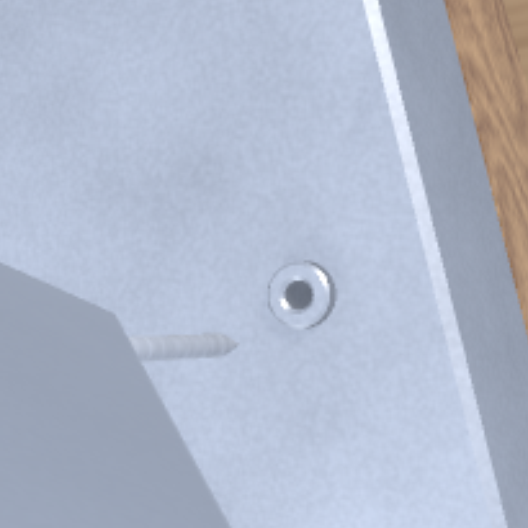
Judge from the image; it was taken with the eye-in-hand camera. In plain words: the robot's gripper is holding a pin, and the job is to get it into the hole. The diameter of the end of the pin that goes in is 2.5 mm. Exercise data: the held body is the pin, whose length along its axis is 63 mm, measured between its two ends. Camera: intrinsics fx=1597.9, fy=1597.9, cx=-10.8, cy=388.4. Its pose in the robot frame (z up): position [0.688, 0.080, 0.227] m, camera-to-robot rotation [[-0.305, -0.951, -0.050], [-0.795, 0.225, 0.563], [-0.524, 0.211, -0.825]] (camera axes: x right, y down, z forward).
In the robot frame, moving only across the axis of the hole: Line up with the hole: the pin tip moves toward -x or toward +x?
+x
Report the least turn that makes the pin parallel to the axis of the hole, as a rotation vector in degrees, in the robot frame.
[3, -2, 0]
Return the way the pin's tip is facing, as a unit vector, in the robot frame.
[-0.18, -0.05, -0.98]
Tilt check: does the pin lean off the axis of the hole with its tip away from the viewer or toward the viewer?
toward
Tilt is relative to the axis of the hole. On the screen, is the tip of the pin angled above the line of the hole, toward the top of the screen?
No
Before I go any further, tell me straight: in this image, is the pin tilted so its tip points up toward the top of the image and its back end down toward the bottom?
No
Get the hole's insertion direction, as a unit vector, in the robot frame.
[-0.15, 0.00, -0.99]
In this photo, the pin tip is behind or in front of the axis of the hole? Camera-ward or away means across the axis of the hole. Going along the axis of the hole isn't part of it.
behind
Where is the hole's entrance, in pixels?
(296, 295)
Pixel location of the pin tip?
(237, 344)
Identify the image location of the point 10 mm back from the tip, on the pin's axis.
(190, 346)
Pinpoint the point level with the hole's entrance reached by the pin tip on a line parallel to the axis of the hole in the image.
(275, 340)
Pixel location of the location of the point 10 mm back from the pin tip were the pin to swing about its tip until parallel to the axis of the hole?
(195, 349)
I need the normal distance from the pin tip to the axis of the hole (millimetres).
5.7
